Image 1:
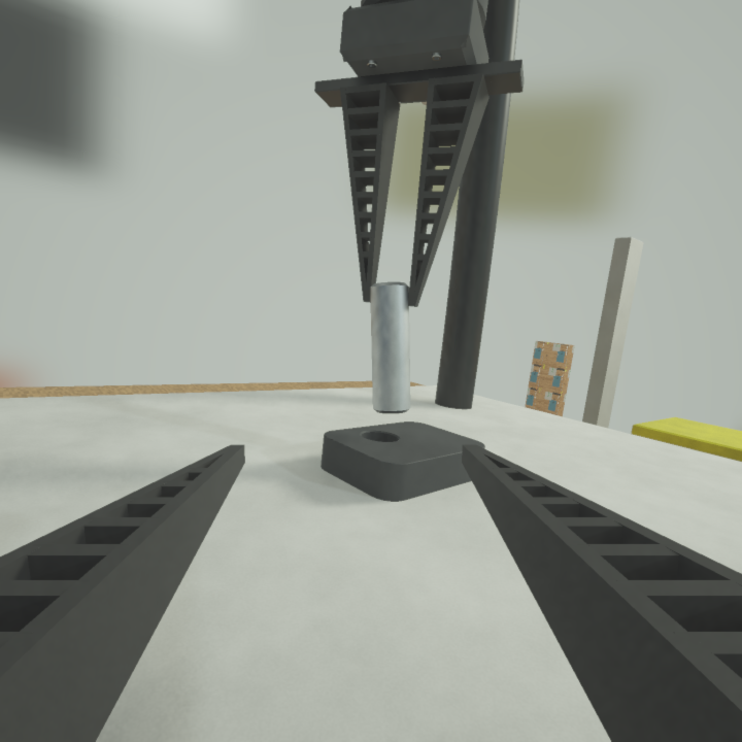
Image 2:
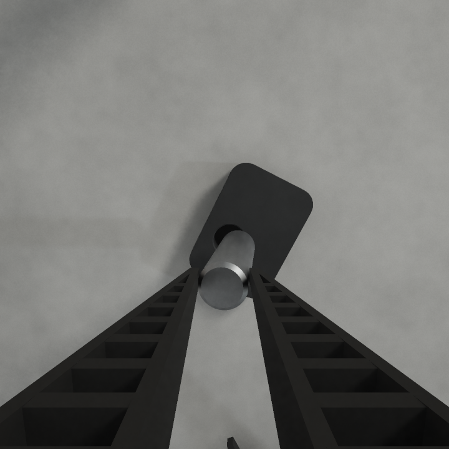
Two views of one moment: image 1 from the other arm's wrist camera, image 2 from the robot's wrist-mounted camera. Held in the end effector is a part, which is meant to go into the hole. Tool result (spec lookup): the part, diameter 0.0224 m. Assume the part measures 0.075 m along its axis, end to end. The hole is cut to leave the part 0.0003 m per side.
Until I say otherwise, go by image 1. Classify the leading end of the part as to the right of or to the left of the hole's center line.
right
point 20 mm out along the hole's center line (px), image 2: [229, 247]
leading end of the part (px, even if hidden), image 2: [238, 246]
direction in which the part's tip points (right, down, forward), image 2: [0.14, -0.17, 0.98]
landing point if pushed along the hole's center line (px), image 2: [237, 240]
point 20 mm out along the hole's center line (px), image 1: [383, 403]
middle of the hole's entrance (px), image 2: [229, 240]
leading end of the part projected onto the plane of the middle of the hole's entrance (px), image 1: [388, 437]
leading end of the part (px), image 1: [391, 411]
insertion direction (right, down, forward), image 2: [0.00, -0.17, 0.99]
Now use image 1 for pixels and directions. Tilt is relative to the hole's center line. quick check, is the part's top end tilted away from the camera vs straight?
yes
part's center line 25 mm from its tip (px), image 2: [234, 256]
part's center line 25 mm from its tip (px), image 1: [390, 369]
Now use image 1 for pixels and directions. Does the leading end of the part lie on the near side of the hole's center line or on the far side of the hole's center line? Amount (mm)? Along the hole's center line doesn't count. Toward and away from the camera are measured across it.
1.8 mm to the near side
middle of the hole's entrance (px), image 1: [379, 436]
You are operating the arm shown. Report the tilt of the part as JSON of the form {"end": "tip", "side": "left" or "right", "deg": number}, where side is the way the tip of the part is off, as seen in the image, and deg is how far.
{"end": "tip", "side": "right", "deg": 8}
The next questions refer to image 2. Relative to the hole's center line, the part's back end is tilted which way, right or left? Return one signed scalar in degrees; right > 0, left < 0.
-8
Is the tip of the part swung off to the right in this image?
Yes.
